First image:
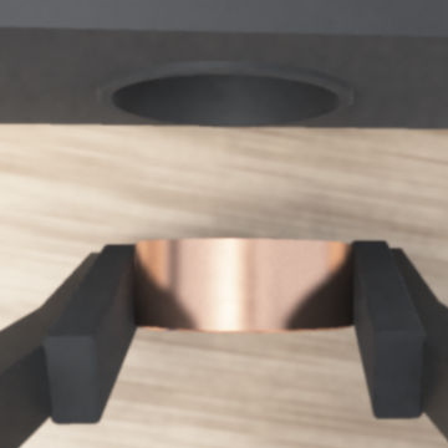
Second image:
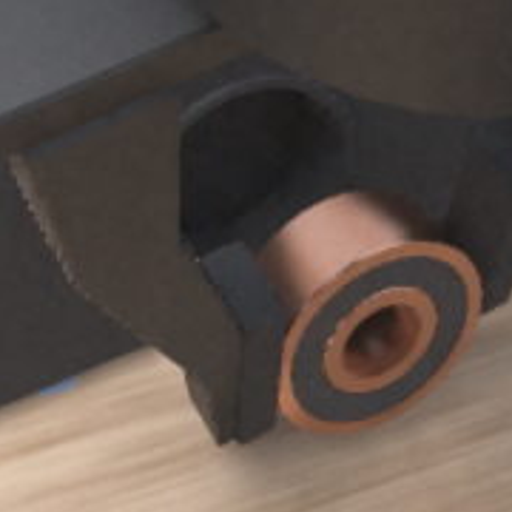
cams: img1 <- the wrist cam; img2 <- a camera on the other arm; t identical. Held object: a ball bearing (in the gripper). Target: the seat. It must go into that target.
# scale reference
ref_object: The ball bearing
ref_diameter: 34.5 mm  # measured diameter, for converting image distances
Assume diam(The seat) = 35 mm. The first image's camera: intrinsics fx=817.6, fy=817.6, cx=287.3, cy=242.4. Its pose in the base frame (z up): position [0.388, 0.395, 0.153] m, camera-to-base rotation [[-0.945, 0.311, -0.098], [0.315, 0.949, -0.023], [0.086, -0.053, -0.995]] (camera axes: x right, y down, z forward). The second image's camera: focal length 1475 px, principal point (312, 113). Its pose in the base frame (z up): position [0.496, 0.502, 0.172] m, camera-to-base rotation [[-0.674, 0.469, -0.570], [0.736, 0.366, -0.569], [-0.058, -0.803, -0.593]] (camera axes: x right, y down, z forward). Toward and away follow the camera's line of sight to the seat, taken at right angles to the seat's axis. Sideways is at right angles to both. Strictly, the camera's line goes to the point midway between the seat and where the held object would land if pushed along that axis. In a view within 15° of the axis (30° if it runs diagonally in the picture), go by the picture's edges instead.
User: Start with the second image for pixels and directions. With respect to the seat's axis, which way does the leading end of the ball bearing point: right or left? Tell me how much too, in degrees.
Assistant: right, 0.6 degrees
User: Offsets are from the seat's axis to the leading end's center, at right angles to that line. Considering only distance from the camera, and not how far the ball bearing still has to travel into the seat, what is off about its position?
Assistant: It is too far from the camera
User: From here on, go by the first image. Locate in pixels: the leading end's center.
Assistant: (245, 244)
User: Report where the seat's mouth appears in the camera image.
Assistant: (226, 103)
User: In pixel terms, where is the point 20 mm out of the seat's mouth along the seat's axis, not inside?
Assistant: (227, 234)
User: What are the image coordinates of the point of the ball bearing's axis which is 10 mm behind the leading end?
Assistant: (244, 307)
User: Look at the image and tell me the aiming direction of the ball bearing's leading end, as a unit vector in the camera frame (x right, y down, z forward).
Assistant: [0.01, -1.00, 0.05]
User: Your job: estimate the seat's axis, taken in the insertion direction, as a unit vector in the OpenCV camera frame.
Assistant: [0.00, -1.00, 0.05]
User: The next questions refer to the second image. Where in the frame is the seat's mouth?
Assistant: (249, 186)
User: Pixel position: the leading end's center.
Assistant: (336, 287)
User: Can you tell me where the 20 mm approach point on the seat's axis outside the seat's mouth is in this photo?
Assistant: (312, 259)
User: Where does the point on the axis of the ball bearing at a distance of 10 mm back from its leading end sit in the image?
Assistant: (371, 328)
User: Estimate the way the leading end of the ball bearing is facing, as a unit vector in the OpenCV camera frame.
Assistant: [-0.48, -0.50, 0.72]
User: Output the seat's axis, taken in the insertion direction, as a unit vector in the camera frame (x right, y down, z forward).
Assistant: [-0.49, -0.49, 0.72]
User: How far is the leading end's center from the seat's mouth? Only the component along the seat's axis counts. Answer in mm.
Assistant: 21 mm
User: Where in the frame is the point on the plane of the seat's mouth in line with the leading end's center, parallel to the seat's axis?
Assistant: (269, 209)
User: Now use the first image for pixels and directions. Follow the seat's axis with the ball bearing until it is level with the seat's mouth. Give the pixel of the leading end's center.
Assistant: (245, 112)
